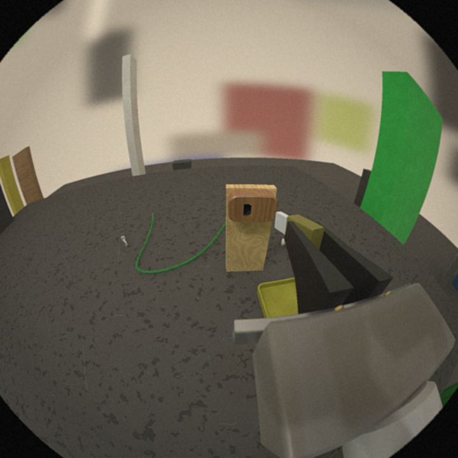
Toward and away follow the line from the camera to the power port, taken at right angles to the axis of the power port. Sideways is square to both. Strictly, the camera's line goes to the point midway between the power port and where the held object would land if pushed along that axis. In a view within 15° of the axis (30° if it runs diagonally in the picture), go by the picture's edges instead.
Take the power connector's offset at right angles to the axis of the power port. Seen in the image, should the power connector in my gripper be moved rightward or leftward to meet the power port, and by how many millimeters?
Leftward, 26.7 mm

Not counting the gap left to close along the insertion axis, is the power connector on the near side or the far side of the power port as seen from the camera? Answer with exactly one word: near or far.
near

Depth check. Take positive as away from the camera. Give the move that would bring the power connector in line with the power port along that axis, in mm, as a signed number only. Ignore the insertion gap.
+5.4

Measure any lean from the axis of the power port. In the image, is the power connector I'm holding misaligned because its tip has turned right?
No

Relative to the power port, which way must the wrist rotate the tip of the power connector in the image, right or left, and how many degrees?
Right, 21 degrees

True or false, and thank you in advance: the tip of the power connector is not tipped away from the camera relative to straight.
False

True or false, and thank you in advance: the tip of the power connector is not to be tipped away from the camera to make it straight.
True

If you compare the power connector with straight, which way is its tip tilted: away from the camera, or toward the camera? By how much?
Away from the camera, 3 degrees
